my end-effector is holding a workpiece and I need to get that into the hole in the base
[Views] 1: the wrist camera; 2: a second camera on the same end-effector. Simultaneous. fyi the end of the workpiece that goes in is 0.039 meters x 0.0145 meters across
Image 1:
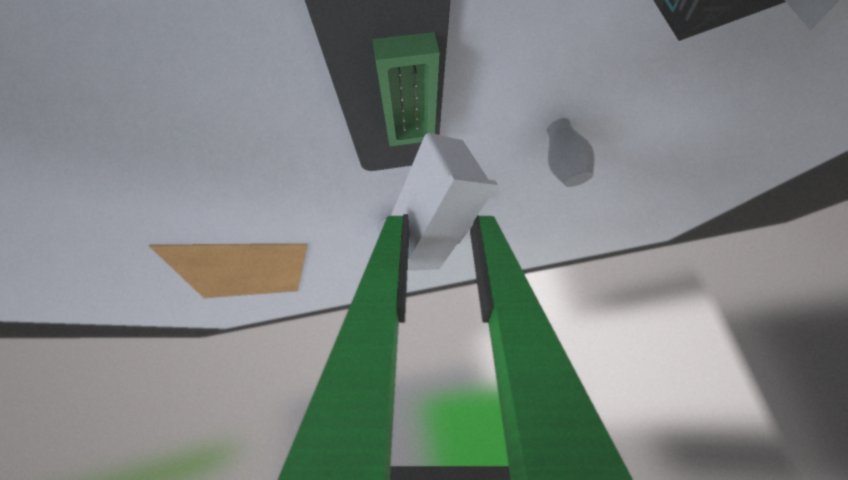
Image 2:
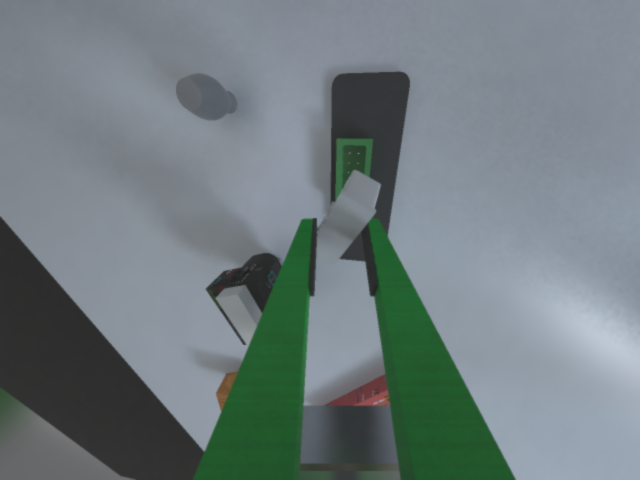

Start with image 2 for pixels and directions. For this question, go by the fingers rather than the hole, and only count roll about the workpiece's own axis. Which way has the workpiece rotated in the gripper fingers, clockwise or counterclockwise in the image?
Clockwise
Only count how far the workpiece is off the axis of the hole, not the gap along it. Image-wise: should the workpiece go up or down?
Up
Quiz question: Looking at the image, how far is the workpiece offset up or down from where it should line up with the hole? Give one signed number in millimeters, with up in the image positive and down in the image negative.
-6.6 mm
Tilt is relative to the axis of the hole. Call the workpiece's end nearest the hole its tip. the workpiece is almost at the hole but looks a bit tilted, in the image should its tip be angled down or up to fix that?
its tip should be angled down.
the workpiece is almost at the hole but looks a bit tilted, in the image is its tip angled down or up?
its tip is angled up.
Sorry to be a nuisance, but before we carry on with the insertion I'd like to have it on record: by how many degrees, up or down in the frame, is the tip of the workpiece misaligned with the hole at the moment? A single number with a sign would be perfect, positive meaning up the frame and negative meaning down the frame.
+16°
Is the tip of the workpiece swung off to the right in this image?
Yes.
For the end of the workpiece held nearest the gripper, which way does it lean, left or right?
left
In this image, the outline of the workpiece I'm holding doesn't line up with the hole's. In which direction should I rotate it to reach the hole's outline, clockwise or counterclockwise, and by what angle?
Counterclockwise, 27°.
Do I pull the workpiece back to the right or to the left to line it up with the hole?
left
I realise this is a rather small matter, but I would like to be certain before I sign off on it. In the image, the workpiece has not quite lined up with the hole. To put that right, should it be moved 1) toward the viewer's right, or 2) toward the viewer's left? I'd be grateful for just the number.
2
